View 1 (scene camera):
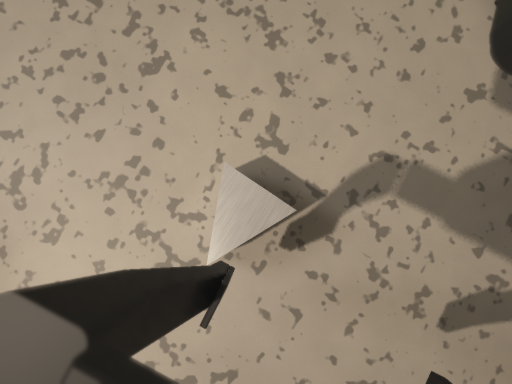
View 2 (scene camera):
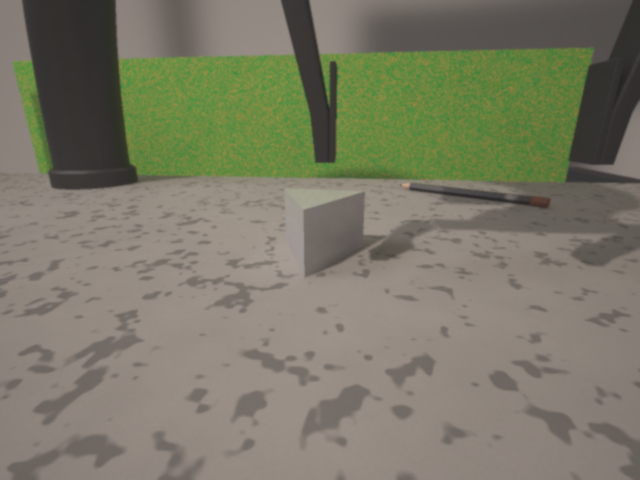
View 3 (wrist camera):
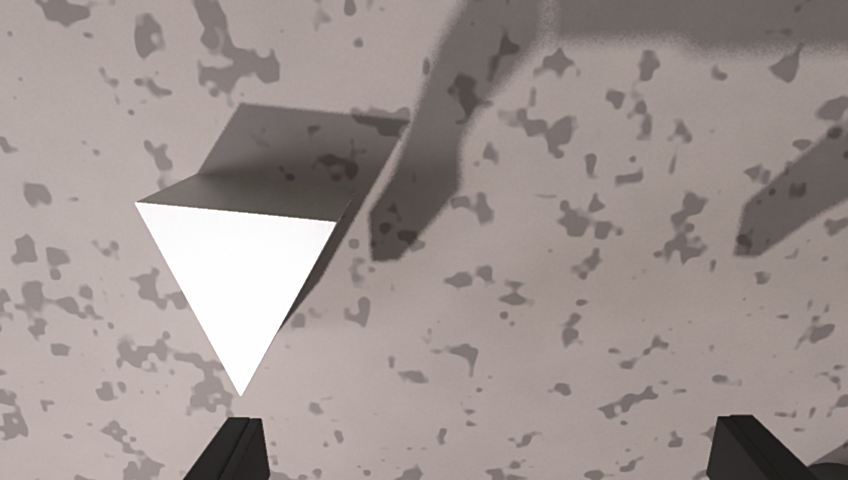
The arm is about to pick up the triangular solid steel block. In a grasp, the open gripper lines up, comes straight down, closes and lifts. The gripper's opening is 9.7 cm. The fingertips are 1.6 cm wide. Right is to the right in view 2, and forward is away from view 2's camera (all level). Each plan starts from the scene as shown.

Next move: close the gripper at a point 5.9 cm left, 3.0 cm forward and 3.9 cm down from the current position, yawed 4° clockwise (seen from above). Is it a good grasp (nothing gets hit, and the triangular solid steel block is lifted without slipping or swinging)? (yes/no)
yes

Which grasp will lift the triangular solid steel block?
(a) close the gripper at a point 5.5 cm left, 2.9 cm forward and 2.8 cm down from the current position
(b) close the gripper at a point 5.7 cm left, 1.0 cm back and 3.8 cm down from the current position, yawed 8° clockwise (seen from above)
(a)

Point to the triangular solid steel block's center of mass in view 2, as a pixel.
(318, 225)

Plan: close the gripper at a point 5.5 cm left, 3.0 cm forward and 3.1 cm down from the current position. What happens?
It's held firmly, and lifts cleanly.

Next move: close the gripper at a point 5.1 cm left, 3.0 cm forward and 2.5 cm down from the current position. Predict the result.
It's held firmly, and lifts cleanly.

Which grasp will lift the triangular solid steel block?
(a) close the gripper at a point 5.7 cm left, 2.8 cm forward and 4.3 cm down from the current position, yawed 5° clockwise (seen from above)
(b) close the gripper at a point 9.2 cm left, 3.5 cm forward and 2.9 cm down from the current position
(a)

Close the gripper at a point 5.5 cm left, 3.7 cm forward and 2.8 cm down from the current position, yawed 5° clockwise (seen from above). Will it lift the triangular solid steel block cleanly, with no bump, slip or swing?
Yes

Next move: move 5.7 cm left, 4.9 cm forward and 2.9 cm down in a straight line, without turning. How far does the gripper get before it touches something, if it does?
All the way
